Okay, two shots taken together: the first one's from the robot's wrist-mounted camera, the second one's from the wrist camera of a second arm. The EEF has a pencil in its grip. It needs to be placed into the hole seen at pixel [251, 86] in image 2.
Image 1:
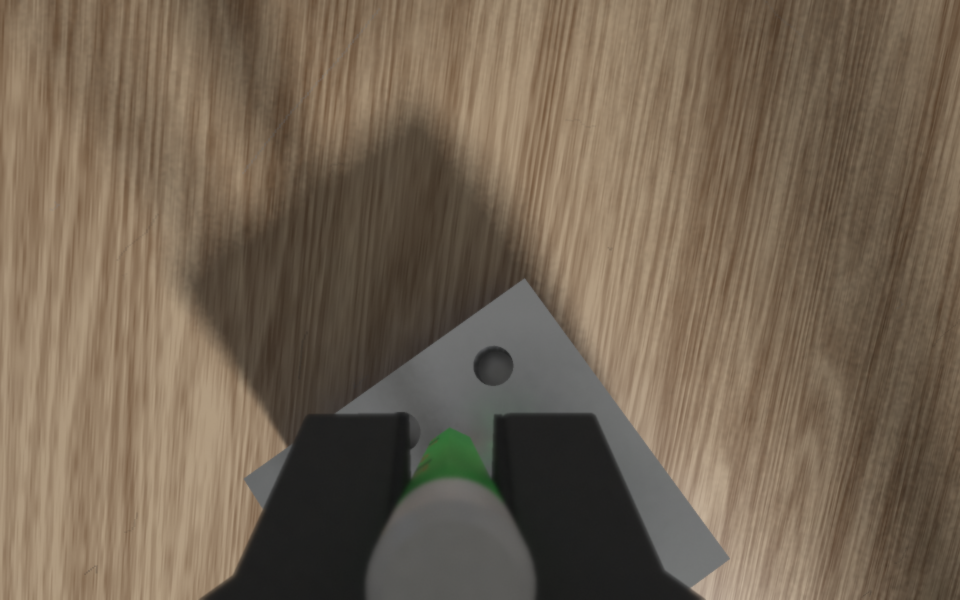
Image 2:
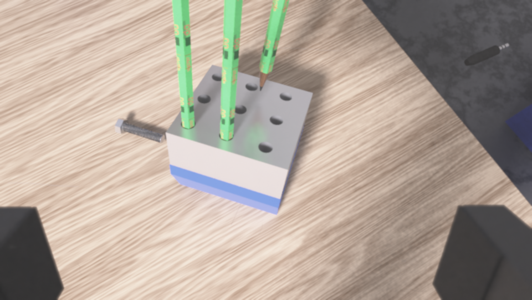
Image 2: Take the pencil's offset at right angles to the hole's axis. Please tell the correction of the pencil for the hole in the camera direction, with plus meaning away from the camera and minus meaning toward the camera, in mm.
+11.6 mm
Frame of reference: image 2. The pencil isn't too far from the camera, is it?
No, it isn't.
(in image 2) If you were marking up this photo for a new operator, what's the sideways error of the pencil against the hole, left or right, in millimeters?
Right, 7.1 mm
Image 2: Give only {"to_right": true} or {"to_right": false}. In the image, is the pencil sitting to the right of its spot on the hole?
{"to_right": true}
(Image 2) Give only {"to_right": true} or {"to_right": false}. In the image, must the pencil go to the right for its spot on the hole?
{"to_right": false}
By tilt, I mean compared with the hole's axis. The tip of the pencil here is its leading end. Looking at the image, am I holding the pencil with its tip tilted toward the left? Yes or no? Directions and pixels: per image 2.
Yes
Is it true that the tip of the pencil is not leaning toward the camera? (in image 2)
Yes
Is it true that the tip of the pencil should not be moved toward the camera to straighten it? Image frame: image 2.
No
